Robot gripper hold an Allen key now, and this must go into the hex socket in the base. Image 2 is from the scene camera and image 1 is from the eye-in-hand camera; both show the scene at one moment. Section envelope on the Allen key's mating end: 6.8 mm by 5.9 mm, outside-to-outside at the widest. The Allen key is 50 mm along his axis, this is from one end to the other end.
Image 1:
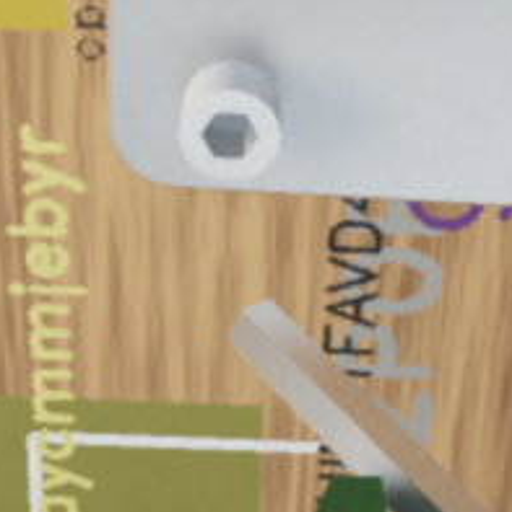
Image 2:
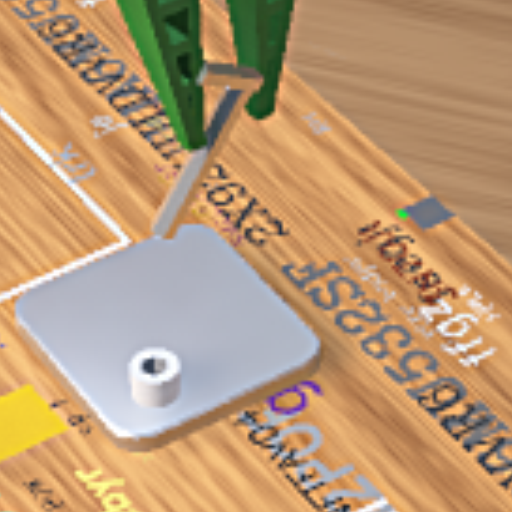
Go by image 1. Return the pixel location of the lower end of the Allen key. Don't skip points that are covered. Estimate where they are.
(254, 325)
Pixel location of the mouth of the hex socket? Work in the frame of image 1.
(229, 135)
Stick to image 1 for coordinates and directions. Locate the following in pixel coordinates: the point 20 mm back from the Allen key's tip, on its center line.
(365, 438)
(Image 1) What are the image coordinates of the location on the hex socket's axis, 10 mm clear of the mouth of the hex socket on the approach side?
(226, 172)
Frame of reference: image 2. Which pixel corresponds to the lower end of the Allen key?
(160, 234)
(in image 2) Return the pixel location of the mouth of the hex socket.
(154, 366)
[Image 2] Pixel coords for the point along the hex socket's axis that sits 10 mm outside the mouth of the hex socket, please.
(152, 338)
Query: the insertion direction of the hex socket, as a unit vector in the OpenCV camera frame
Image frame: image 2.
[0.00, 0.71, 0.70]
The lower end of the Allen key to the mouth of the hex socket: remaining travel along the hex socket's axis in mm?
43.7 mm
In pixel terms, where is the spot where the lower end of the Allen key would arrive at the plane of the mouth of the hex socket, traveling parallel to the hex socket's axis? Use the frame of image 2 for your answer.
(167, 359)
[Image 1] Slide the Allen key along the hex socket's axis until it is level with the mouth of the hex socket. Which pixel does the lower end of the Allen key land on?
(262, 136)
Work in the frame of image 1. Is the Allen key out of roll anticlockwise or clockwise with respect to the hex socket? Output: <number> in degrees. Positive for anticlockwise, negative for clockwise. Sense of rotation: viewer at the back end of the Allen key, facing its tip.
3.8
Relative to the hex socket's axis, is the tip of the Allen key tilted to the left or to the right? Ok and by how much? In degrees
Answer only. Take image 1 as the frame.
32.2° left
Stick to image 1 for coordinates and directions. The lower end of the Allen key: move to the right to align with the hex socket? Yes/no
No
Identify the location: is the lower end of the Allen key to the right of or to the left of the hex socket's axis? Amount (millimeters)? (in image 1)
4.2 mm right
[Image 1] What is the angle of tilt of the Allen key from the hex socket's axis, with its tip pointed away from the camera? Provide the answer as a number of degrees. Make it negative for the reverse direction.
-1.3
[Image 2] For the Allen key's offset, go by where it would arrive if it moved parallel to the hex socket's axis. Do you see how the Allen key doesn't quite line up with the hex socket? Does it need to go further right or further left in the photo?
It needs to go further left.
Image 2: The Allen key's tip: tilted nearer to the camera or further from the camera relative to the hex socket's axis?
Nearer
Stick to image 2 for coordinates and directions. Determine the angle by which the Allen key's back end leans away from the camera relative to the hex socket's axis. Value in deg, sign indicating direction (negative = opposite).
15.3
